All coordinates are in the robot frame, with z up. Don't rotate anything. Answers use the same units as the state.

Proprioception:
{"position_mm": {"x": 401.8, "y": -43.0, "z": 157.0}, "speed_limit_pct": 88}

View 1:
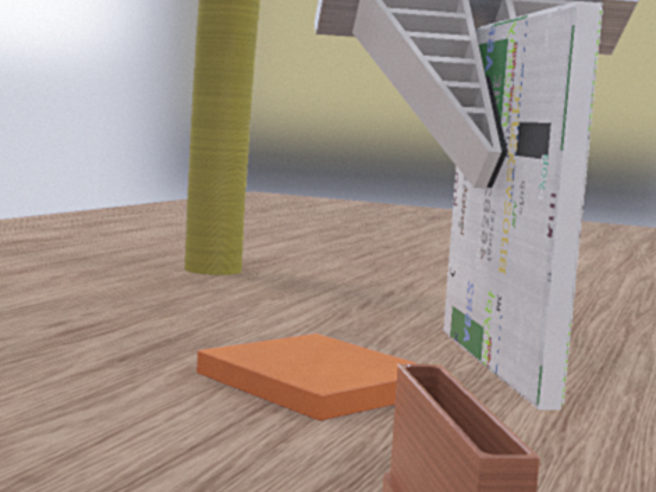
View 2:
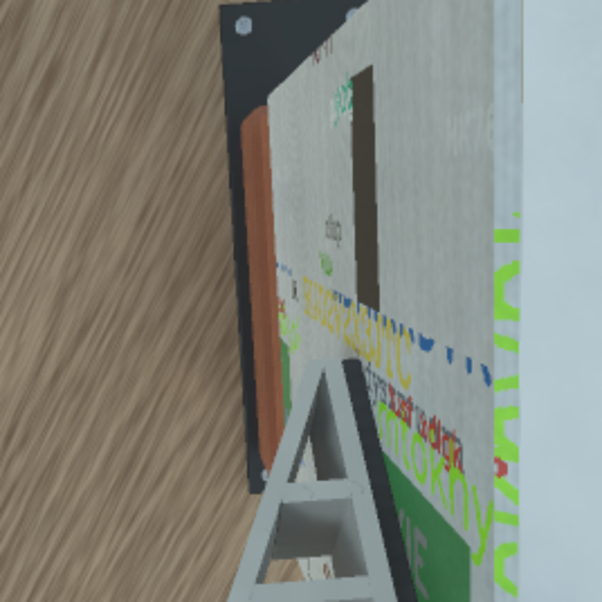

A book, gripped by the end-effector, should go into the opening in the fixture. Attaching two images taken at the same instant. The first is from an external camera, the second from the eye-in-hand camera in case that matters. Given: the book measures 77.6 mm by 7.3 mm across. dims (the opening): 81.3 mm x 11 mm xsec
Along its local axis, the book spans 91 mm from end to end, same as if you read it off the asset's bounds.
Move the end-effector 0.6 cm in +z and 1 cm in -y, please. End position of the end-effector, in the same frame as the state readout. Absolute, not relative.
{"x": 401.8, "y": -53.0, "z": 163.0}
